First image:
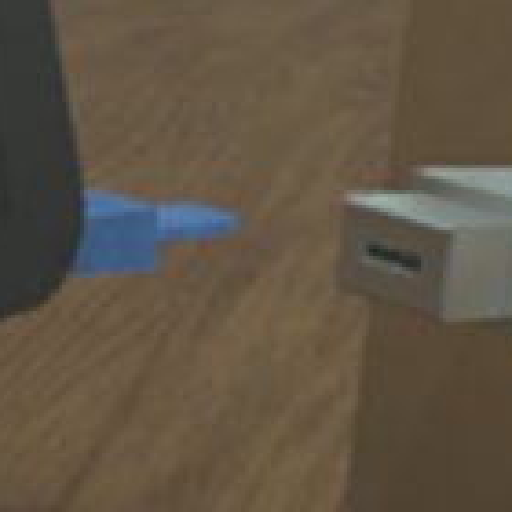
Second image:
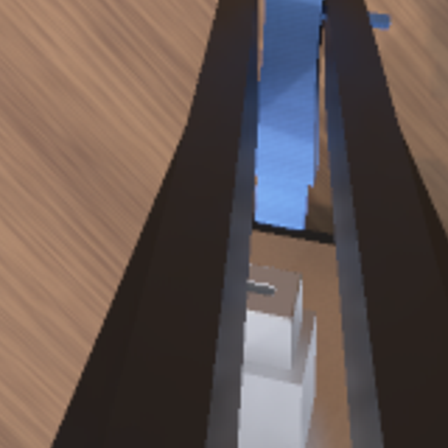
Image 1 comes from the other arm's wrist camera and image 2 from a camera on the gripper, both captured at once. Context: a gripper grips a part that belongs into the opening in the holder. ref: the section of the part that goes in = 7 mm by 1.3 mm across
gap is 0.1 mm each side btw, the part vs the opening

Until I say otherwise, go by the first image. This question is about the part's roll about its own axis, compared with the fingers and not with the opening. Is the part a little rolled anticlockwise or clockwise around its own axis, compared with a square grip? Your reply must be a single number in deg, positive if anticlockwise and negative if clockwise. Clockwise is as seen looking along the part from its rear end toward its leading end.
-10
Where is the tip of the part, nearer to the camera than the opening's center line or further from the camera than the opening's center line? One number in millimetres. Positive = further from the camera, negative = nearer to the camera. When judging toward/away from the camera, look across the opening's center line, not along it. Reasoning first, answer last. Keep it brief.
The first image: leading end at (213, 217), opening at (390, 257)
The second image: leading end at (279, 222), opening at (251, 286)
Let g be the gap along the axis, d the offset away from the first image's camera, and s the offset downward in the first image
s ≈ -4.4 mm
In the first image it looks 15.5 mm out along the axis: 0.7 g + 0.71 d + 0.01 s = 15.5
In the second image it looks 4.2 mm across the axis (right is positive): 1.0 d + 0.01 s = 4.2
Solving: g = 17.9 mm, d = 4.2 mm
=> 4.2
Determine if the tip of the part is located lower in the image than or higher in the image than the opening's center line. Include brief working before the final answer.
Leading end at (213, 217), opening at (390, 257)
Gap along the axis ≈ 17.8 mm
Pushed straight in, it lands at (356, 212)
Its miss has a component of 46.8 px toward the top of the picture
Scale that way ≈ 10.7 px/mm
Offset = 46.8 / 10.7 = 4.4 mm
=> Higher
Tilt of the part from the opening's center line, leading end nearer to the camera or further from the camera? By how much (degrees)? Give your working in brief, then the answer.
If it were straight, the part would be seen about 49° from end-on
It's seen about 52° from end-on
Its rear end leans 52 - 49 = 3° further from the camera, so its leading end points nearer to the camera
=> Nearer, 3°
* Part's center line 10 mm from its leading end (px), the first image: (120, 229)
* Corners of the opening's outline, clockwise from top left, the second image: (229, 277), (275, 286), (273, 295), (226, 286)
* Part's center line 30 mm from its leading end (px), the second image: (292, 38)
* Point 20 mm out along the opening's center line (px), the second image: (249, 187)
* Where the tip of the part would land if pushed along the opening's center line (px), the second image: (279, 311)
